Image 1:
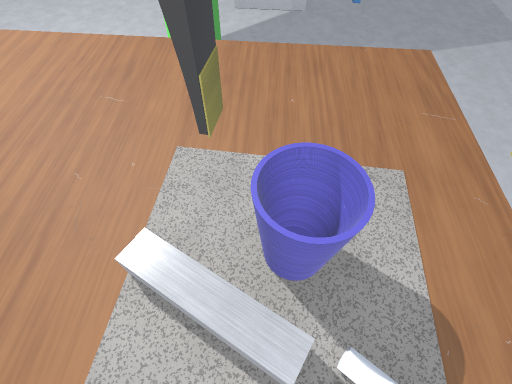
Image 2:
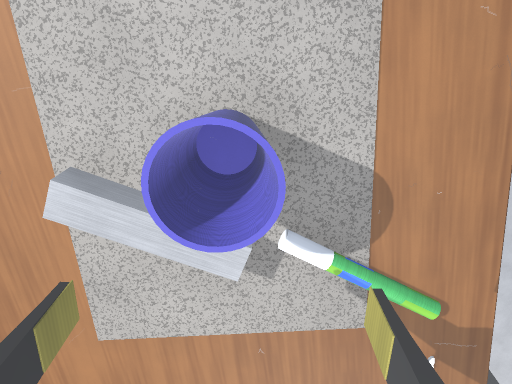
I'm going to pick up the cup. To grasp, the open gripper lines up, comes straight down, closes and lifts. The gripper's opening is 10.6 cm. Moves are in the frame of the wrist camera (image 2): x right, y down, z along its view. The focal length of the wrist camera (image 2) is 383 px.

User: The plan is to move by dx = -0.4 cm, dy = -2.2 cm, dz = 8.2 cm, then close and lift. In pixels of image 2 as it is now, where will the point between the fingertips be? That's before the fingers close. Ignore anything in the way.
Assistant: [227, 224]

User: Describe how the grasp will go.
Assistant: It slips out as the fingers close.
